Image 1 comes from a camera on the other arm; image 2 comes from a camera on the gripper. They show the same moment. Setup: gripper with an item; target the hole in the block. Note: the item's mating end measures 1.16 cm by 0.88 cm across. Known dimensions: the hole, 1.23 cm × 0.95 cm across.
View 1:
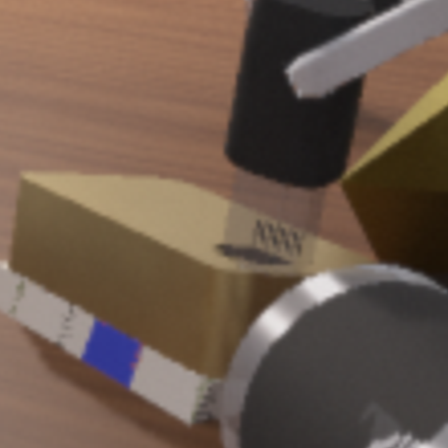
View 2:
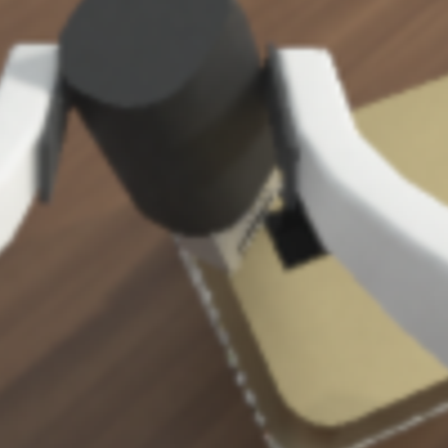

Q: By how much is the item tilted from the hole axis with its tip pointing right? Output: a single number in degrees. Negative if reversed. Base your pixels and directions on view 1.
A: -2
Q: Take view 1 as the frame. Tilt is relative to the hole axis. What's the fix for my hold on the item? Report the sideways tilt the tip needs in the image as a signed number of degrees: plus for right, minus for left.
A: 2°
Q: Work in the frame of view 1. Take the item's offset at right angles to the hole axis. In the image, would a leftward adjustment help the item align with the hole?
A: Yes
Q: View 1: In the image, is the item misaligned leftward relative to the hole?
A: No
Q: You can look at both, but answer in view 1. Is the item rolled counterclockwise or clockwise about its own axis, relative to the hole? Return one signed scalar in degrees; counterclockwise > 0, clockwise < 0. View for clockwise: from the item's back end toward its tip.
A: 36
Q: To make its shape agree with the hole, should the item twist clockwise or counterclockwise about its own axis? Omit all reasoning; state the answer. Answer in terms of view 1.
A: Clockwise
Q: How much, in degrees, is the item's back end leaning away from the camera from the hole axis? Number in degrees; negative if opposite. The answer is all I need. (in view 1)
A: -14
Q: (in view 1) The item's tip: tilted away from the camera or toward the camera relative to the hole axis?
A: Away
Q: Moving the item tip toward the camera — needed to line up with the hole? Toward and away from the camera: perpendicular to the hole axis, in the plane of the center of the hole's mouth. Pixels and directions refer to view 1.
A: No
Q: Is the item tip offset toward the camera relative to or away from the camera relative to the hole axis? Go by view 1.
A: Toward
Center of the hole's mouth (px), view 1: (254, 254)
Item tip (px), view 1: (266, 258)
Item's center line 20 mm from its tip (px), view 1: (290, 132)
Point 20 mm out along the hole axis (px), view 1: (273, 123)
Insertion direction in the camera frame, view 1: [-0.16, 0.98, 0.14]
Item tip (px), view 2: (233, 219)
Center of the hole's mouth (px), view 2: (319, 224)
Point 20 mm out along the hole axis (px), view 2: (344, 143)
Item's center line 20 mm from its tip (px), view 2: (195, 136)
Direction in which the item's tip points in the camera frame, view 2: [0.23, 0.60, 0.77]
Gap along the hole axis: 1.5 mm
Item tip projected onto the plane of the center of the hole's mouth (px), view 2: (232, 224)
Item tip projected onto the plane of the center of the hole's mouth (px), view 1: (265, 269)
